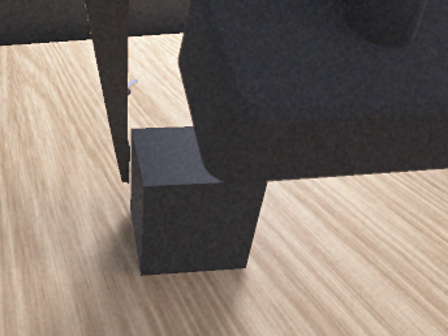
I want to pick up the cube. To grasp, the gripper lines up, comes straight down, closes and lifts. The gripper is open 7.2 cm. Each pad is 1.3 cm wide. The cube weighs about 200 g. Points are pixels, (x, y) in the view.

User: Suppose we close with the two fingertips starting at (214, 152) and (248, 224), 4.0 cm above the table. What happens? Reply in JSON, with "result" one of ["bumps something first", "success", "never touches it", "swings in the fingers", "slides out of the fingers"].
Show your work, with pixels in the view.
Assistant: Way in: clear.
The fingers overlap it by 2.1 cm from their tips.
Width at the pads: 6.0 cm
Once gripped, the pads press on it head-on.
Weight: about 200 g
Center of mass: (187, 197), 2.2 cm horizontally from the middle of where it's gripped
The pads can hold that.
Answer: {"result": "success"}
